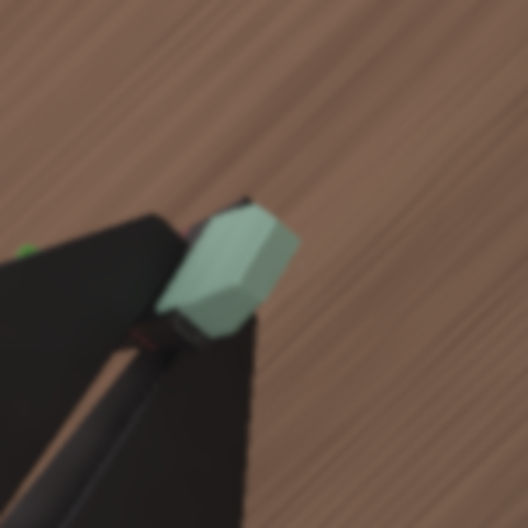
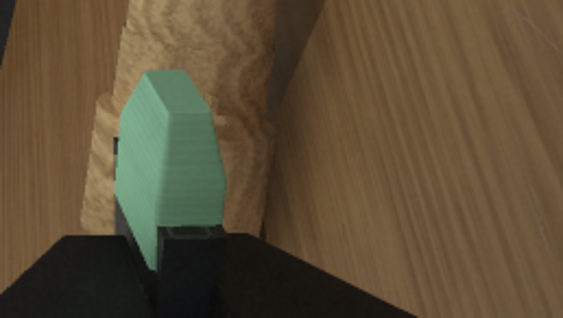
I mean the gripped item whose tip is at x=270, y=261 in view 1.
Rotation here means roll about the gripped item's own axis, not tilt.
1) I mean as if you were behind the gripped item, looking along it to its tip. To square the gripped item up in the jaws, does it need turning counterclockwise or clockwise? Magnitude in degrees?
counterclockwise, 5°

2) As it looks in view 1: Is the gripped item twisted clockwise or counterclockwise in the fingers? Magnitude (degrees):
counterclockwise, 5°

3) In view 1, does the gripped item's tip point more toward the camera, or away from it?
toward

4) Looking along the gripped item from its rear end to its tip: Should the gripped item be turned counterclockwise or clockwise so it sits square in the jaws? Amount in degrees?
counterclockwise, 5°
